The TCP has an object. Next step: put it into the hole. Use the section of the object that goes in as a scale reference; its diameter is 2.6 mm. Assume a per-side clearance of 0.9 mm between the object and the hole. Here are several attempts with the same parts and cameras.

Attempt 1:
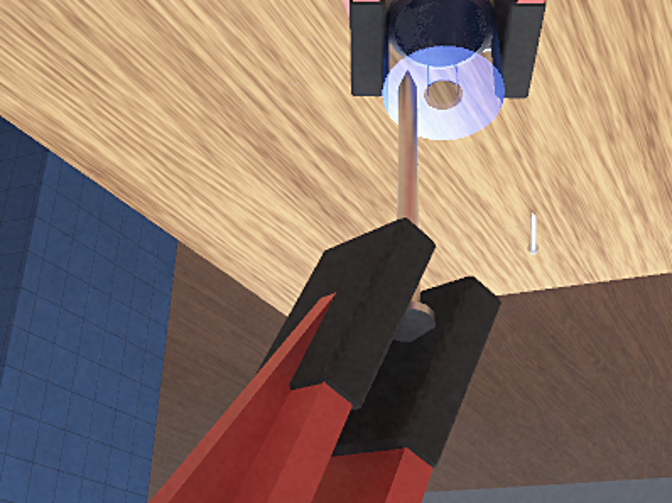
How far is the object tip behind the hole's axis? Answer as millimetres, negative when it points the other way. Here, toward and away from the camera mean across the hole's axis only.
-5.3
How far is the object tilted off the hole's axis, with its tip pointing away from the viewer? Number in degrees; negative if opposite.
0.0
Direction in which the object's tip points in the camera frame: [0.04, -0.65, 0.76]

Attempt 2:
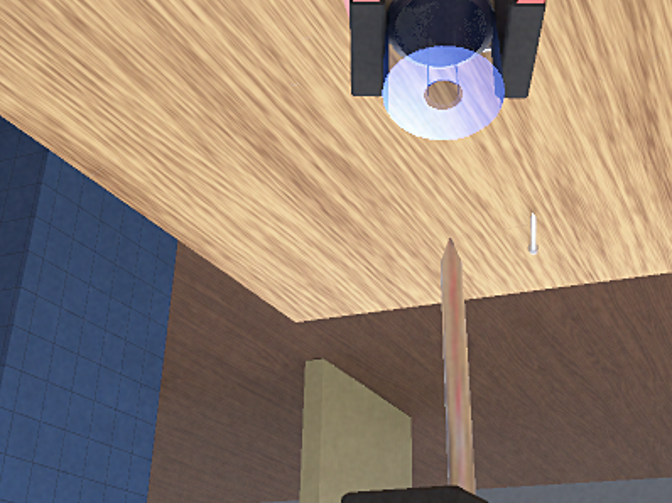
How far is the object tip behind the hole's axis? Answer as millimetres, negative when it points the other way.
0.0
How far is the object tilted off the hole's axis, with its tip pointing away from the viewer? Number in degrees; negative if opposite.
0.0
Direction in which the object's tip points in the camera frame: [0.04, -0.65, 0.76]
